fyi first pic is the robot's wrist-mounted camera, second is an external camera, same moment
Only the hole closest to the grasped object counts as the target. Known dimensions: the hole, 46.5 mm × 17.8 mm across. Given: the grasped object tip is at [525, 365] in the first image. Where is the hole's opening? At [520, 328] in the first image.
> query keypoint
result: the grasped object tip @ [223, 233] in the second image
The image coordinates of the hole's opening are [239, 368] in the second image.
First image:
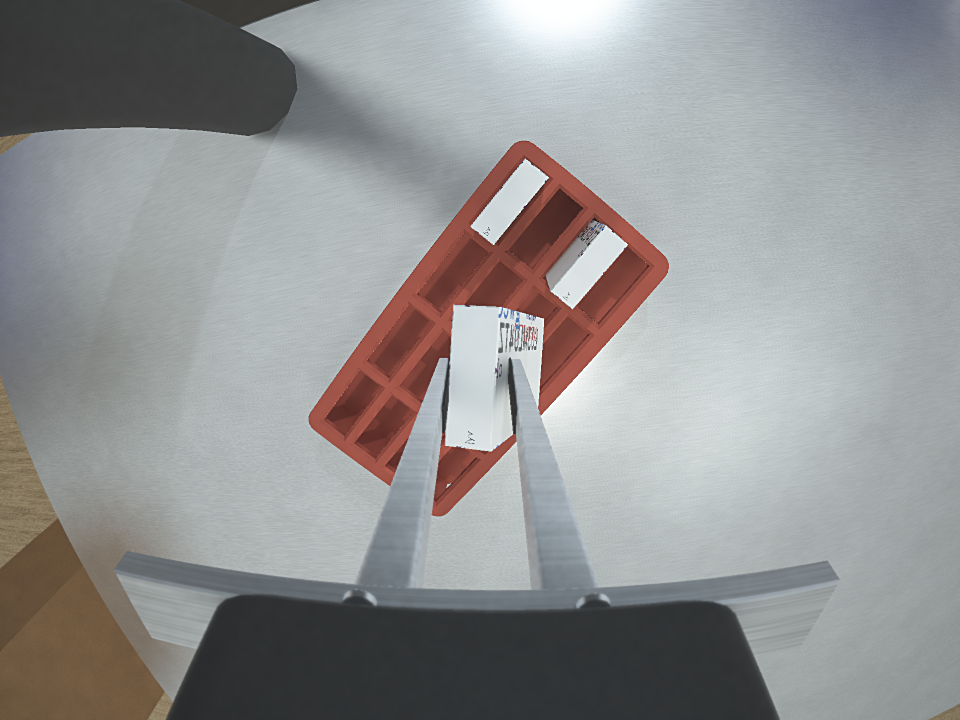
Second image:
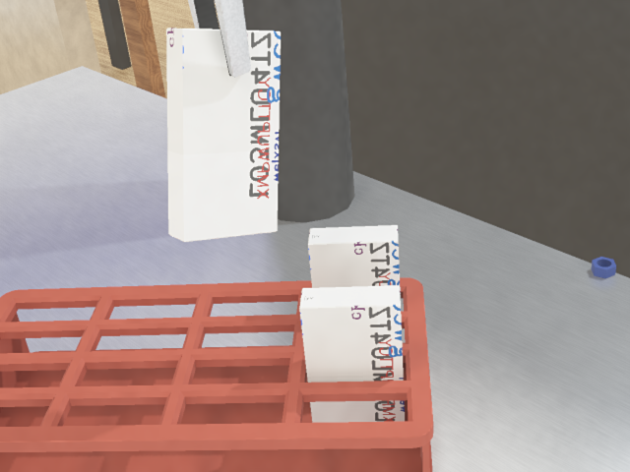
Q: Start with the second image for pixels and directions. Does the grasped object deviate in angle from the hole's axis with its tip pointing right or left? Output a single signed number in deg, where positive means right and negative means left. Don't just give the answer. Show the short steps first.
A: Tip at [223, 233]
50 mm back along its center line: [224, 114]
If it were straight, that would be at [206, 125]
The difference has a component of 19.9 px right
At about 2.5 px/mm, that's 19.9 / 2.5 = 8.0 mm
Its back end leans asin(8.0 / 50) = 9° that way, so its tip points left
So: -9

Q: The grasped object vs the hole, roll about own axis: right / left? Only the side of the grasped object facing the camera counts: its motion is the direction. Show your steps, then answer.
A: Across its tip, its midline runs from [177, 238] to [267, 228]
Matched to the hole, that would run from [173, 231] to [273, 235]
So it's rolled about 37° right
So: Right

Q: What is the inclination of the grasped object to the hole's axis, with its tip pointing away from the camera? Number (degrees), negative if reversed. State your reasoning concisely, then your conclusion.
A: If it were straight, the grasped object would be seen about 59° from end-on
It's seen about 77° from end-on
Its back end leans 77 - 59 = 18° away from the camera, so its tip points towards the camera
So: -18
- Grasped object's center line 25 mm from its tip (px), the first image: [513, 368]
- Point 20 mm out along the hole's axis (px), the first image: [520, 337]
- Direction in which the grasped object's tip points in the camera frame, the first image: [0.28, -0.02, 0.96]
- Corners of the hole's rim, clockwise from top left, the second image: [194, 356], [290, 354], [286, 379], [187, 381]
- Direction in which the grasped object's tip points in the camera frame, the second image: [-0.03, 0.97, 0.22]
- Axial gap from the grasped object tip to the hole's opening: 74.5 mm
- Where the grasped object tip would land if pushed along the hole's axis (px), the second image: [245, 368]
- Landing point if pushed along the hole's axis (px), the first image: [524, 325]

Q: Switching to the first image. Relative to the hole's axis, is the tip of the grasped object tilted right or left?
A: Right

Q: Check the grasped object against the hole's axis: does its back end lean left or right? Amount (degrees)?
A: 12 deg left
